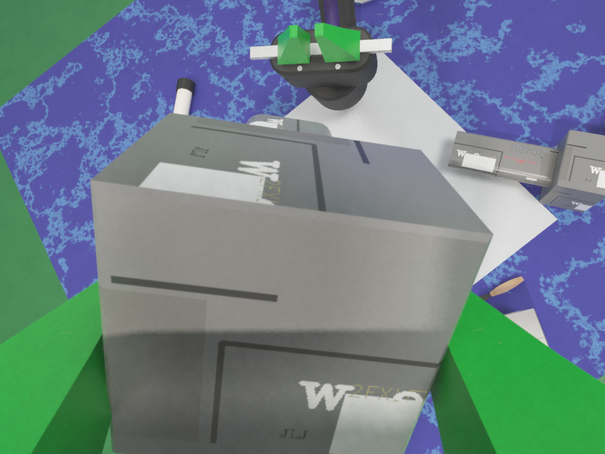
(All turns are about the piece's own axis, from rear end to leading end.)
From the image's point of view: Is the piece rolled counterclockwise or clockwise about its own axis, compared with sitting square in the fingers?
Clockwise
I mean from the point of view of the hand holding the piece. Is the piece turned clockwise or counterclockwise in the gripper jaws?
Clockwise
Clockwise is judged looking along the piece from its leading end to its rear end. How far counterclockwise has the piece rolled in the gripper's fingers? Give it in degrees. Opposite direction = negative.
8.6
